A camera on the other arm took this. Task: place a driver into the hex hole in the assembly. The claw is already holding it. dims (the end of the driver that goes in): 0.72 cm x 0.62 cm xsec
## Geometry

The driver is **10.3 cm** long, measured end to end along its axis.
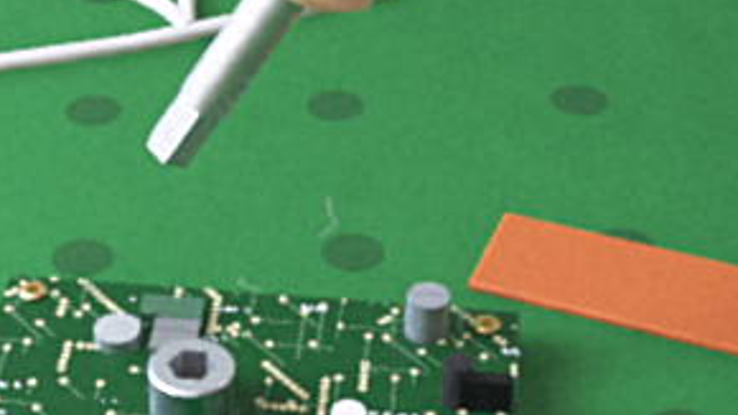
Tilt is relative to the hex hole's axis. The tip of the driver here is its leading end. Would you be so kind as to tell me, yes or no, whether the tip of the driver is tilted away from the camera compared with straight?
Yes

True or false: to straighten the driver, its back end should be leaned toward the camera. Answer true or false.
false

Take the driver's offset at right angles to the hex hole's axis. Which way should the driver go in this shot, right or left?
It should go right.

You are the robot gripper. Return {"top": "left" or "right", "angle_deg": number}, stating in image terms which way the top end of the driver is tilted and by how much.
{"top": "right", "angle_deg": 32}
